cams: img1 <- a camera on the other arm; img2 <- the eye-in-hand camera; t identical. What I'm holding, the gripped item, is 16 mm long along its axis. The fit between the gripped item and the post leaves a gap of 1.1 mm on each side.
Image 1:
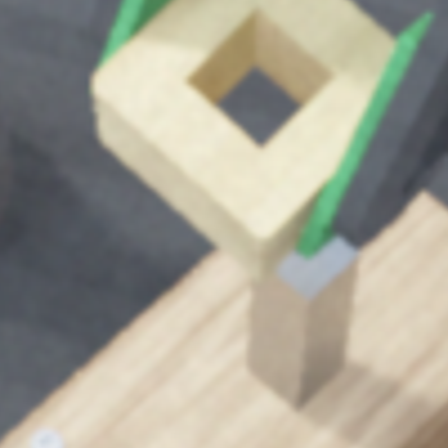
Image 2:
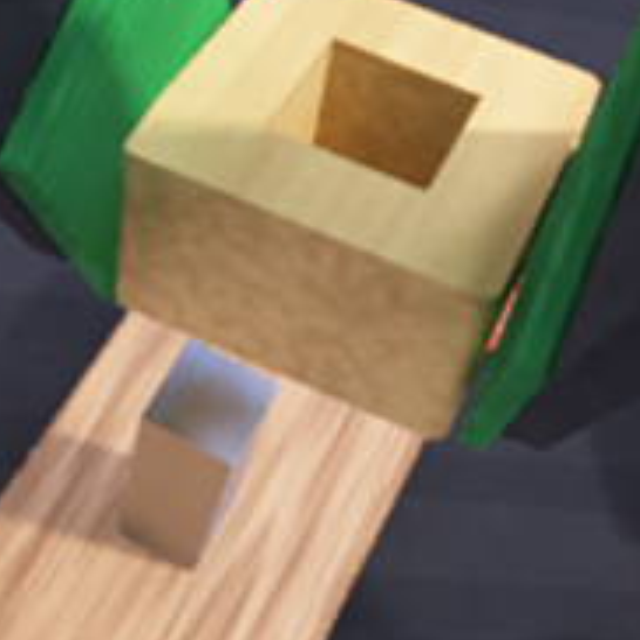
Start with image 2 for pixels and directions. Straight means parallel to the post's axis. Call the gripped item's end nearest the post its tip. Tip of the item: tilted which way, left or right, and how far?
6° to the right
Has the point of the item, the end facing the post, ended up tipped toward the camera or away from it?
Toward the camera
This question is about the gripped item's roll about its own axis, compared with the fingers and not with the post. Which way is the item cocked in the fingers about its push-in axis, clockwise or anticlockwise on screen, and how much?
clockwise, 4°
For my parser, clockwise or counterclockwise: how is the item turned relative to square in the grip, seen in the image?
clockwise
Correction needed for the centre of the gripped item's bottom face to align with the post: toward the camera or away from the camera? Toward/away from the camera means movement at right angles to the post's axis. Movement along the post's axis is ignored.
toward
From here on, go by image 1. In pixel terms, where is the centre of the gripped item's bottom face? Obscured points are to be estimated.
(257, 131)
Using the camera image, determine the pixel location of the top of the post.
(306, 253)
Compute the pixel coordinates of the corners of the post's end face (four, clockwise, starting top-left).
(252, 253), (304, 206), (361, 252), (308, 300)
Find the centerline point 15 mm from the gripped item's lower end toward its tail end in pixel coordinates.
(259, 81)
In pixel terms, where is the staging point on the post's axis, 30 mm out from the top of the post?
(319, 122)
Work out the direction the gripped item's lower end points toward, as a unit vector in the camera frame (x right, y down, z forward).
[0.04, 0.20, 0.98]
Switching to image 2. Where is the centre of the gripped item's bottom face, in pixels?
(342, 261)
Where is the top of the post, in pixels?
(211, 400)
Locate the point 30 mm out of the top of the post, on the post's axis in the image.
(261, 234)
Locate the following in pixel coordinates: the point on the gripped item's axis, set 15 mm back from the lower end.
(375, 120)
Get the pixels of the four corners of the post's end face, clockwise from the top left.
(190, 338), (279, 385), (233, 465), (140, 416)
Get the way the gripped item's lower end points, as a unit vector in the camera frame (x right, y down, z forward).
[-0.16, 0.64, 0.75]
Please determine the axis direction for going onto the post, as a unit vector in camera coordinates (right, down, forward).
[-0.22, 0.46, 0.86]
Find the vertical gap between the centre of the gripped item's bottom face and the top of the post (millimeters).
26.0 mm
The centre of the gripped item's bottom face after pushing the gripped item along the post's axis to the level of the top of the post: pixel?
(285, 398)
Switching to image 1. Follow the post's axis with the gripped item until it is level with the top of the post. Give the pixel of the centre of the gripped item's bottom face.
(251, 243)
